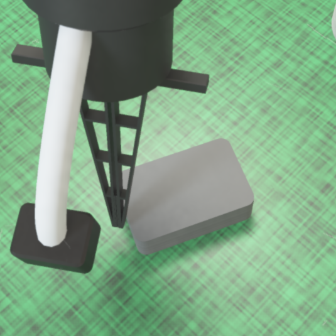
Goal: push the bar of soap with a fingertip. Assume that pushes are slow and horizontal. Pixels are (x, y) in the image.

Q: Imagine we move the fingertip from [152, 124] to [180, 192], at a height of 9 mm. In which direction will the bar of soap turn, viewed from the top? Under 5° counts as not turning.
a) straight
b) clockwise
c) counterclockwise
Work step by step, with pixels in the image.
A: In the image, it goes mostly down.
The center of mass is at [184, 195].
The push's line passes through the center of mass.
Pushing down, through the center of mass, slides it with almost no turn.
Answer: a
